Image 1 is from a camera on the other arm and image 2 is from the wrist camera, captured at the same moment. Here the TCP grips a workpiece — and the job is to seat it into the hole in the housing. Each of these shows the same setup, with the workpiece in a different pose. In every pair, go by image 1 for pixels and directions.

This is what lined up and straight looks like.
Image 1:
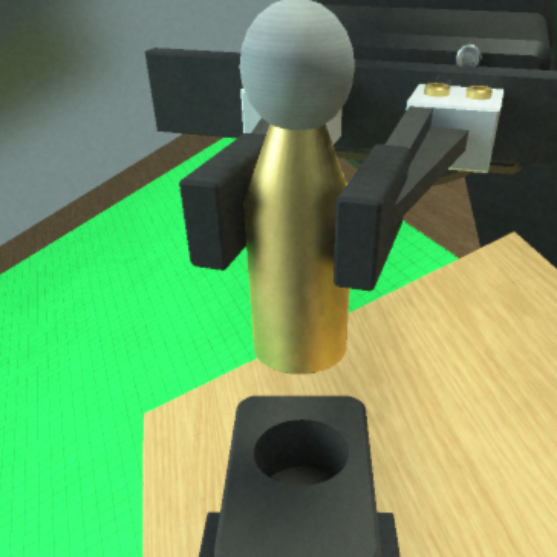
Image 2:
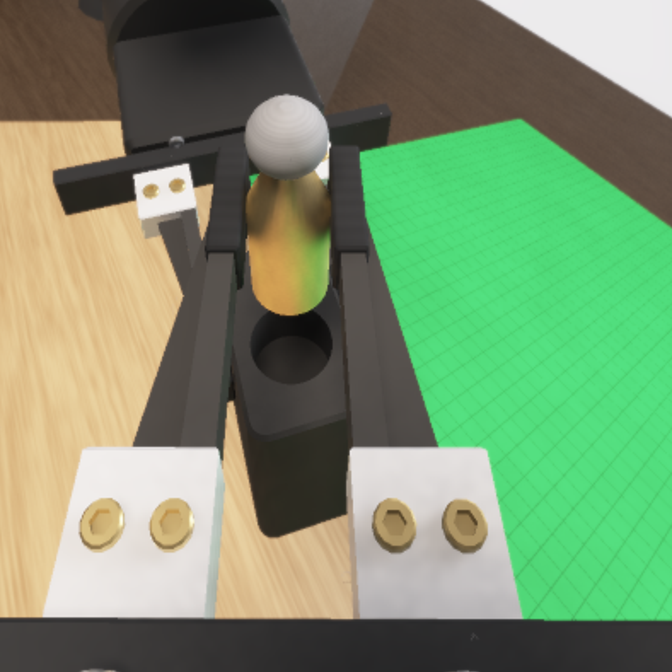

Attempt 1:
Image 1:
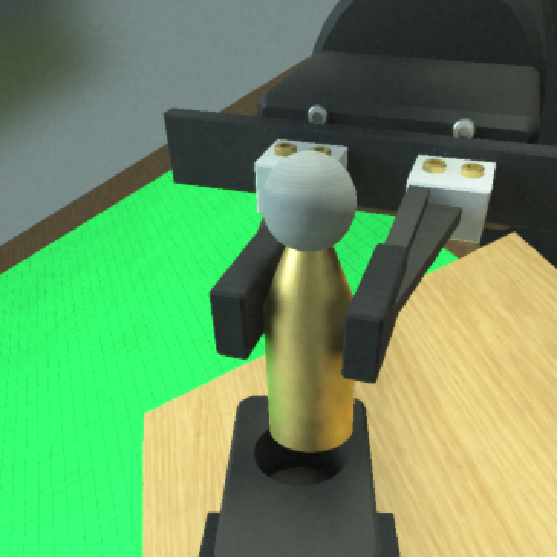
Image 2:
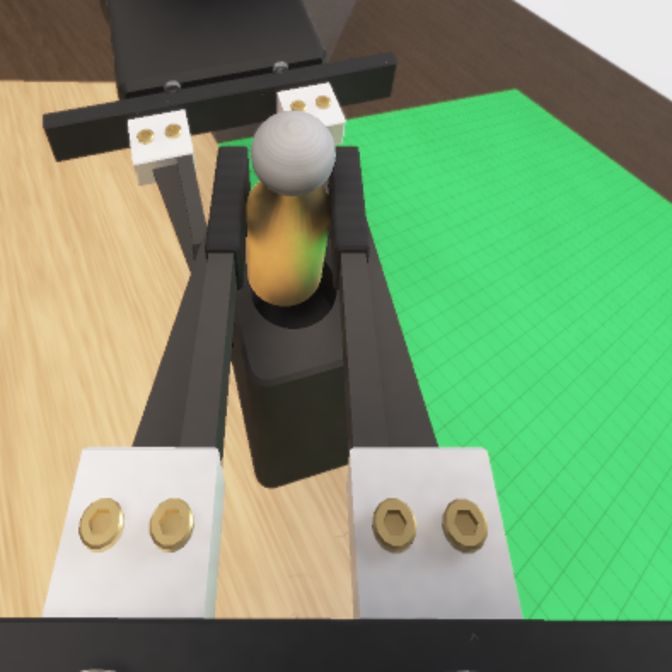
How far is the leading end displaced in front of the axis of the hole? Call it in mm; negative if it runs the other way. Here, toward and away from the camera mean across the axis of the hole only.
0.5
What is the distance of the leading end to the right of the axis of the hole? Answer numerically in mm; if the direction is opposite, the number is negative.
1.9
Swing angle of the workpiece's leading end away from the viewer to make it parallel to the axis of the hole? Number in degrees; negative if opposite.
6
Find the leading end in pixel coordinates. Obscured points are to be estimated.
(311, 428)

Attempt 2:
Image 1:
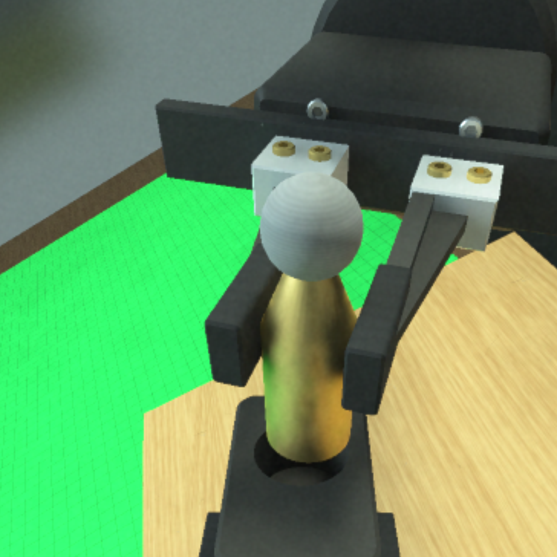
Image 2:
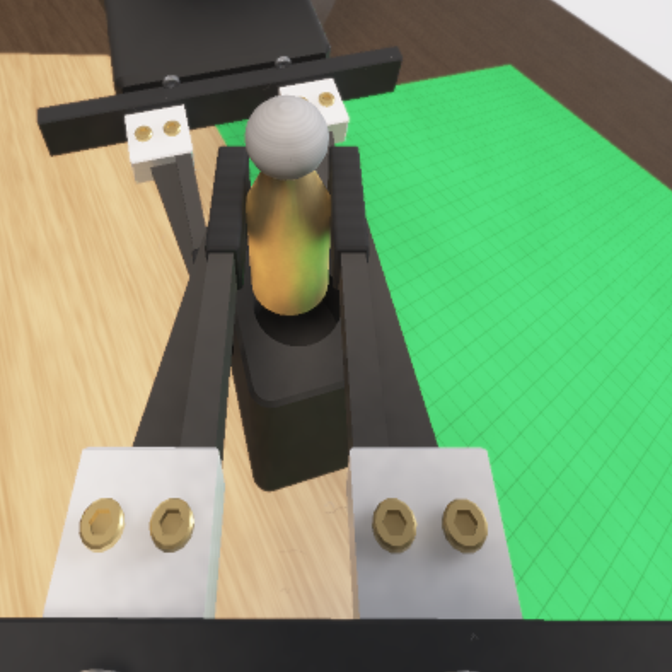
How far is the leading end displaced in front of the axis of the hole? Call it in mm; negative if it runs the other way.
1.6
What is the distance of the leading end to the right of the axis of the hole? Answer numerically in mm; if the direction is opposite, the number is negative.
1.4
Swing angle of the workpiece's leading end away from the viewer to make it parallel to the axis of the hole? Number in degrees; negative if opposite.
-6
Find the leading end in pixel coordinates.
(308, 431)

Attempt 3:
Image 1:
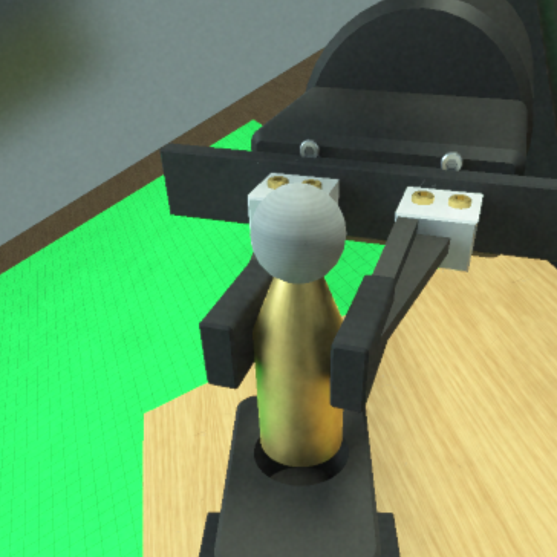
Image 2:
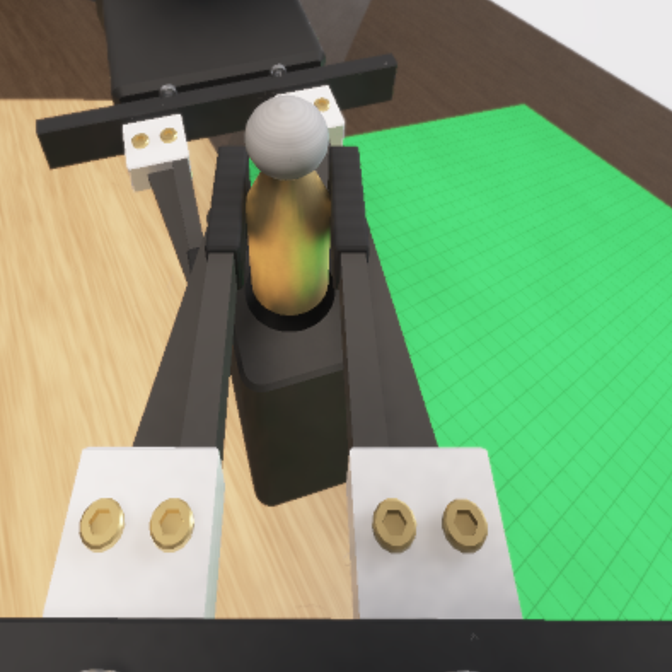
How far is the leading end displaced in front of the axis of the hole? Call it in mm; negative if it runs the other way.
0.0
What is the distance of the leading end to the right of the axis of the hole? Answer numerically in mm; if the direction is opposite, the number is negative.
0.0
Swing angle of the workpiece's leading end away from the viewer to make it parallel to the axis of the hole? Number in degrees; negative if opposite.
0
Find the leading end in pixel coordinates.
(301, 439)

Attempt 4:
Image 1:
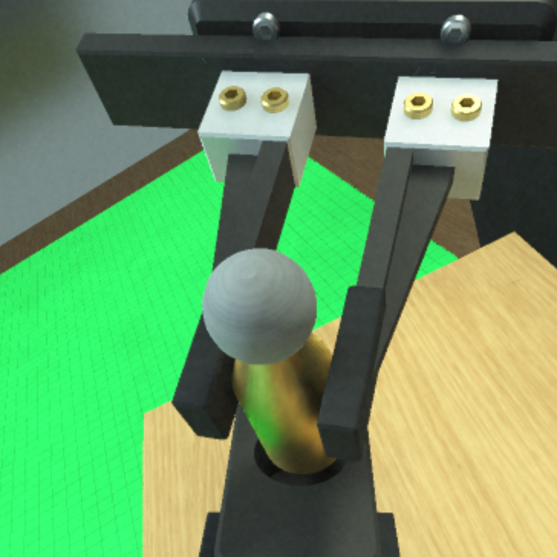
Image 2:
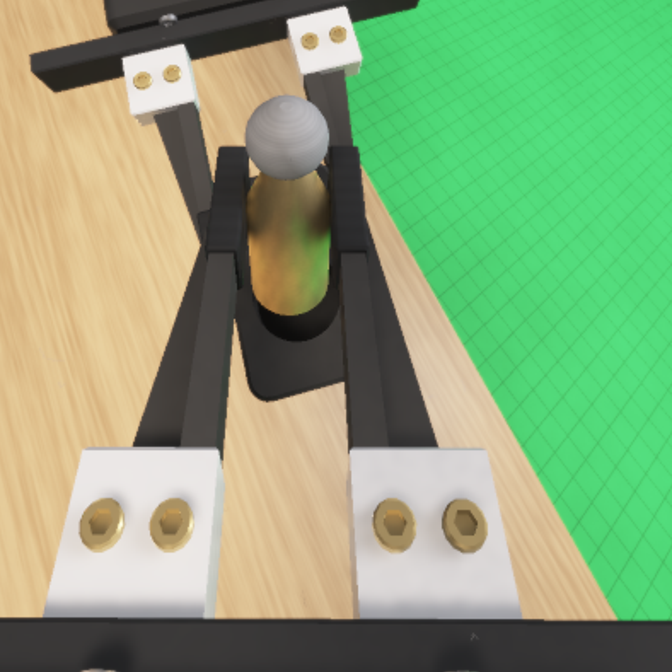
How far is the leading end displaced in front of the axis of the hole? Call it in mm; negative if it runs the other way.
2.0
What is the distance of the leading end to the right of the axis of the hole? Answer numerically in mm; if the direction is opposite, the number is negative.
0.7
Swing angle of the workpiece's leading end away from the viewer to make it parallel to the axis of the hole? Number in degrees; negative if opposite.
-25
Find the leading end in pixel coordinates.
(304, 435)
